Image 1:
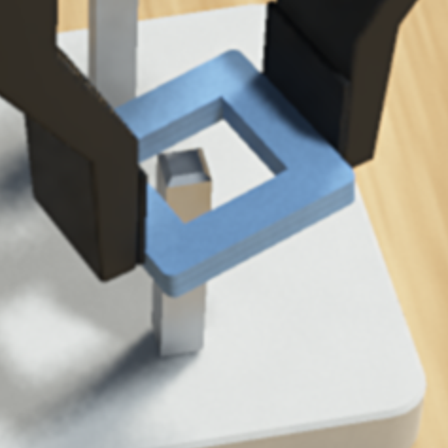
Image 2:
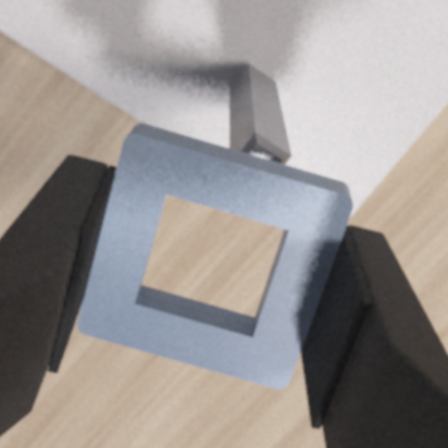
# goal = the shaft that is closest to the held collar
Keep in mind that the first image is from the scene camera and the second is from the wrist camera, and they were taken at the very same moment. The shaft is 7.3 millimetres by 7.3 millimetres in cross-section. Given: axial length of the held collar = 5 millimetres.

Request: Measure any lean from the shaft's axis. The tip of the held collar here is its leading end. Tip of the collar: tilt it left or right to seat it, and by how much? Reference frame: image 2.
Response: Left by 4°
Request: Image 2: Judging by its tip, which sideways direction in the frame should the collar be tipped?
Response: Left
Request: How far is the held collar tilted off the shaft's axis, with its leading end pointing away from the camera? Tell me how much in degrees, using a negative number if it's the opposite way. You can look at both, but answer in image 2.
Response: 3
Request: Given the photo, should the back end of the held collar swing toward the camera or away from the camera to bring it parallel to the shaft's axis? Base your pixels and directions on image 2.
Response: away
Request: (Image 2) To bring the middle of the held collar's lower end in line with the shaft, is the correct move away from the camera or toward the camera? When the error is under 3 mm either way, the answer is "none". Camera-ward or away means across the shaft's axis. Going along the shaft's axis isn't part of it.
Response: toward
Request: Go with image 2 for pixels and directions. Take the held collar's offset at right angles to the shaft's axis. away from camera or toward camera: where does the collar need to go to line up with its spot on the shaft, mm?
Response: toward camera, 10.3 mm
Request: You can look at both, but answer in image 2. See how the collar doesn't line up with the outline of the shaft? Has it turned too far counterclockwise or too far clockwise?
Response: counterclockwise
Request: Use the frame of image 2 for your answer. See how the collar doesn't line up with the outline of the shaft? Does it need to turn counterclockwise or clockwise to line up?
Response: clockwise
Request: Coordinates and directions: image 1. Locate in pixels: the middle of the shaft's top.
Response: (184, 162)
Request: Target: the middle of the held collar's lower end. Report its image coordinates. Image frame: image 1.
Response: (205, 182)
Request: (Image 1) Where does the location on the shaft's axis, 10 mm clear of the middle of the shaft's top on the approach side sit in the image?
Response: (186, 118)
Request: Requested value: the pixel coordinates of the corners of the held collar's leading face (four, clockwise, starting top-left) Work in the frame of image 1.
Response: (55, 164), (237, 70), (359, 201), (171, 302)
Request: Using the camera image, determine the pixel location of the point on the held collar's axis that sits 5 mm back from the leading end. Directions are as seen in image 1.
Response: (203, 160)
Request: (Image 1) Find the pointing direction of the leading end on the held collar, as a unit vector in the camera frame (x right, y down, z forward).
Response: [0.13, 0.61, 0.79]
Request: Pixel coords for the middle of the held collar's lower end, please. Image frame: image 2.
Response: (214, 250)
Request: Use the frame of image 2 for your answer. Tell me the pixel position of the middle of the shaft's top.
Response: (260, 163)
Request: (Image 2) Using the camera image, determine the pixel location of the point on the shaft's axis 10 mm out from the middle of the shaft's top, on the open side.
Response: (263, 191)
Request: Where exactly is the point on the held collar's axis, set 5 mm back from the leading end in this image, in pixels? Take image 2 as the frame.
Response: (210, 266)
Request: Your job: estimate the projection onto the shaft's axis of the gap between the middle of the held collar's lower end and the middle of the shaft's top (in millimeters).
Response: 9.0 mm
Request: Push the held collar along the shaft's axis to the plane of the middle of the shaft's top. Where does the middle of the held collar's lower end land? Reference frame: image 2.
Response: (215, 222)
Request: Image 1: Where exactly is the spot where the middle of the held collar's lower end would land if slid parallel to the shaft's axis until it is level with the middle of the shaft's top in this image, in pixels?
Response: (203, 222)
